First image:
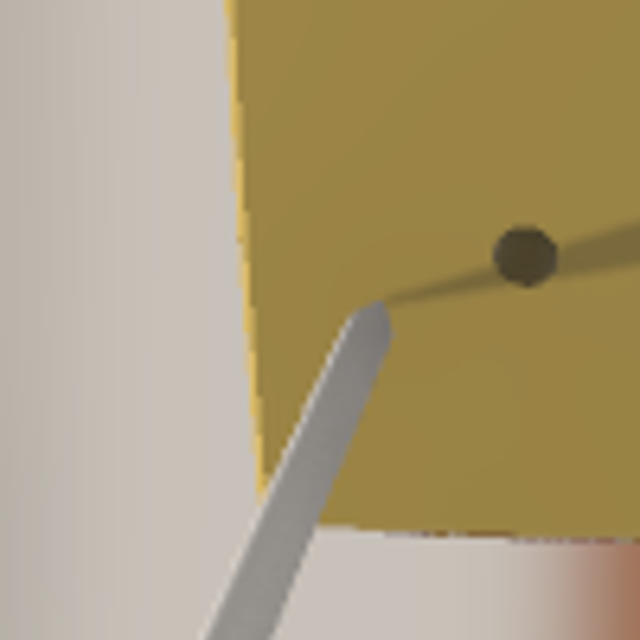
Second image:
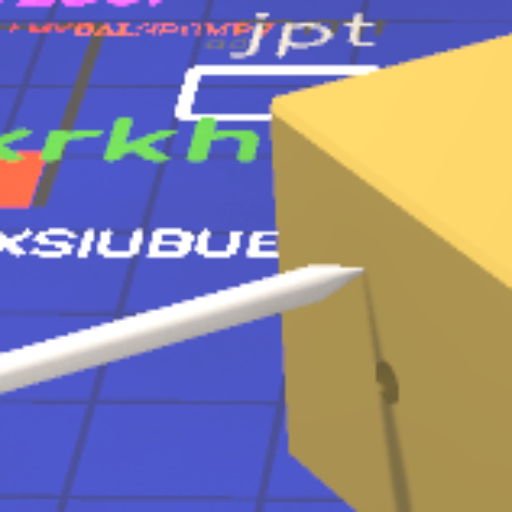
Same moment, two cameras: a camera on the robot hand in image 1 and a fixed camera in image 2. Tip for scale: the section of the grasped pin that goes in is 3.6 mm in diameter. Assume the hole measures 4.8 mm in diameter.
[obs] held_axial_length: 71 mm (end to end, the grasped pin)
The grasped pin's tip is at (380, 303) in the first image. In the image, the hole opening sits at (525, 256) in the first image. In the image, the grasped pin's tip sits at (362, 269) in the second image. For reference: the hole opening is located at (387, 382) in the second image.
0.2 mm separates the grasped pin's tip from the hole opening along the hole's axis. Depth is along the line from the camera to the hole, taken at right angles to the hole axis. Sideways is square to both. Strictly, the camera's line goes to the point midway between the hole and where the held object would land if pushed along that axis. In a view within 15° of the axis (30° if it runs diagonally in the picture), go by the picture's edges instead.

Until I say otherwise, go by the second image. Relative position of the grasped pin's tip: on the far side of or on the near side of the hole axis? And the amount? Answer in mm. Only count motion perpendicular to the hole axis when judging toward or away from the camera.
Near side, 2.0 mm
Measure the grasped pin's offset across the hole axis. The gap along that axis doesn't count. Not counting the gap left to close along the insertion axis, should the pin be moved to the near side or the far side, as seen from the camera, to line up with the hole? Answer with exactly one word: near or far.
far
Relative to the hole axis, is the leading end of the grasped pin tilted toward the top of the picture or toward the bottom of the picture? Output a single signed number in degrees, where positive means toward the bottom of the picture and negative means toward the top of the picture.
0.1
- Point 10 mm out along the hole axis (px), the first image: (510, 309)
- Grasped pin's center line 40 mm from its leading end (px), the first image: (265, 569)
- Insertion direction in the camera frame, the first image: [0.00, -0.25, 0.97]
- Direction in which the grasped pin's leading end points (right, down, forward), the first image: [0.00, -0.25, 0.97]
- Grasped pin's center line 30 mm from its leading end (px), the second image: (94, 346)
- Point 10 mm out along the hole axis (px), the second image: (300, 408)
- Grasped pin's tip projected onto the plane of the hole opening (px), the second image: (363, 269)
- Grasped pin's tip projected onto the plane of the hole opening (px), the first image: (381, 302)
